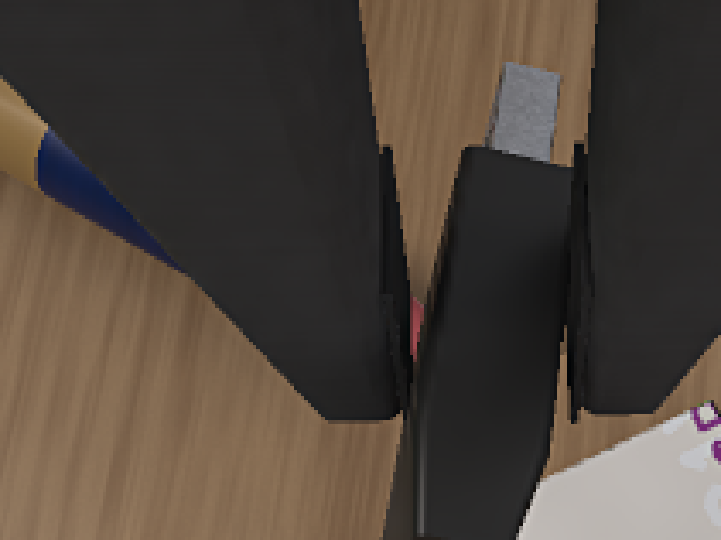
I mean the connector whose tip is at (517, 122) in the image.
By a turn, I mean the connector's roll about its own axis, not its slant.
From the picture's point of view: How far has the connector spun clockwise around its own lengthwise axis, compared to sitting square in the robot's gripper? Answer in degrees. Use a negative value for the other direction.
12

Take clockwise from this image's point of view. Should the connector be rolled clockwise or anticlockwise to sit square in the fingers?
anticlockwise

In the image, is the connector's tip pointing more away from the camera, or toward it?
away
